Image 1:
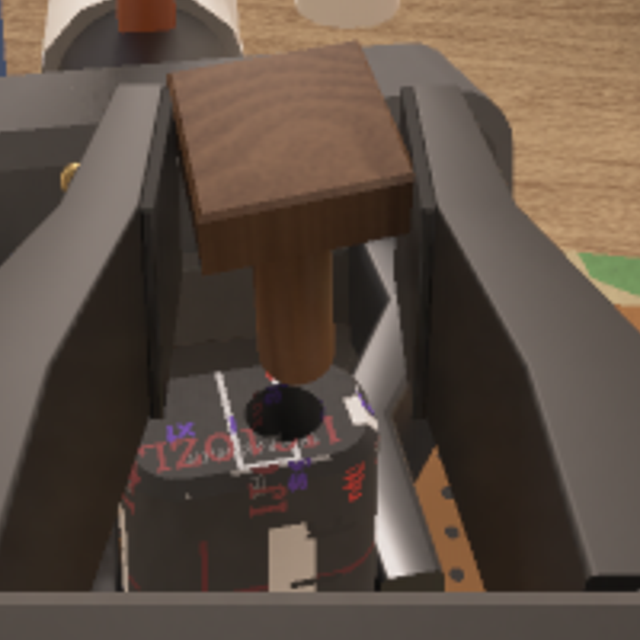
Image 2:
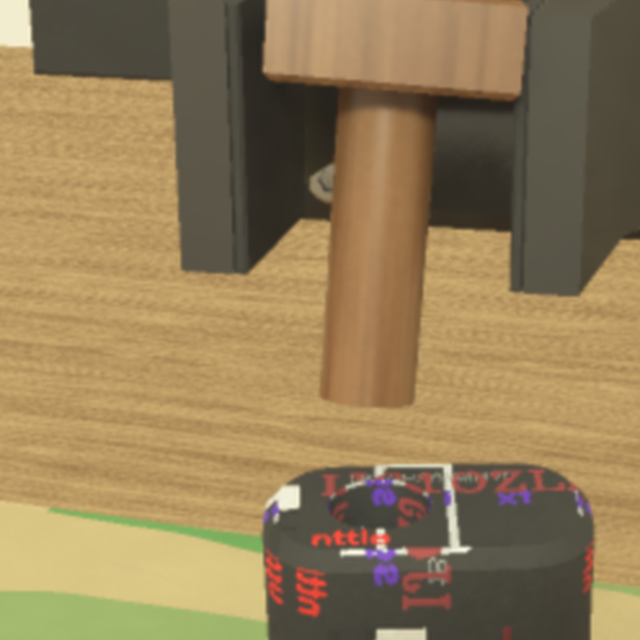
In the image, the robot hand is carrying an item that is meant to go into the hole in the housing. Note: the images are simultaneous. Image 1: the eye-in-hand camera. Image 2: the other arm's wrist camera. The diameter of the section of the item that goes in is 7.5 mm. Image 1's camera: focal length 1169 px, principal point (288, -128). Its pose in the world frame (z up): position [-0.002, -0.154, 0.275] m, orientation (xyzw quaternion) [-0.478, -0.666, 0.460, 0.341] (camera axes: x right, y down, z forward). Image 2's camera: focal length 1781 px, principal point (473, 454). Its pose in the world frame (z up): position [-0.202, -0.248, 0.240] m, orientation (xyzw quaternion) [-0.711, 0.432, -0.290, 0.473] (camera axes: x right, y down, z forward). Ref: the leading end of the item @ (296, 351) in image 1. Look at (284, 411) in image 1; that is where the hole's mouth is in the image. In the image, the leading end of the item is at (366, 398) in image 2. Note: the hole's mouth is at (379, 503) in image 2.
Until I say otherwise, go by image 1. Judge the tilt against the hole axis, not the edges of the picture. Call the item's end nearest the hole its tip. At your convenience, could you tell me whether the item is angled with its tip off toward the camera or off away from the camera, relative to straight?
Away
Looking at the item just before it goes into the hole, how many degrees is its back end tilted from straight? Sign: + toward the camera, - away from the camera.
+15°
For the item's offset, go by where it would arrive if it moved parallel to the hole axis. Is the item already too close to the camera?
Yes
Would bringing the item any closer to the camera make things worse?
Yes
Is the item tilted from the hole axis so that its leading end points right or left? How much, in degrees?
2 degrees right
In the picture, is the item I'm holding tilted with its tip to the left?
No
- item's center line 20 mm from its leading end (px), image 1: (289, 208)
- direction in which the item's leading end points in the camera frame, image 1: [0.04, 0.85, 0.52]
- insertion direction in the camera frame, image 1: [0.00, 0.96, 0.27]
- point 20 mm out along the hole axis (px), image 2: (374, 267)
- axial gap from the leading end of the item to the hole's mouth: 8.4 mm
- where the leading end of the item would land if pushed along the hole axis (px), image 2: (369, 493)
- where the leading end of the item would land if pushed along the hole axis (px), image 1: (296, 422)
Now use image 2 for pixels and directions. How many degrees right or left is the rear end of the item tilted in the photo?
5° right.
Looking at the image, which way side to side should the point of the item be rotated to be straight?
Right
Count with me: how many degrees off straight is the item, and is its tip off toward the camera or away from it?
15 degrees, toward the camera.
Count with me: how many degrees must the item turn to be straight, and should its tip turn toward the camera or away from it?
15 degrees, away from the camera.
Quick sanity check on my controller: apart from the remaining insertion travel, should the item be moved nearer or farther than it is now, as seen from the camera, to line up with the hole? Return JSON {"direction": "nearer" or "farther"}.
{"direction": "nearer"}
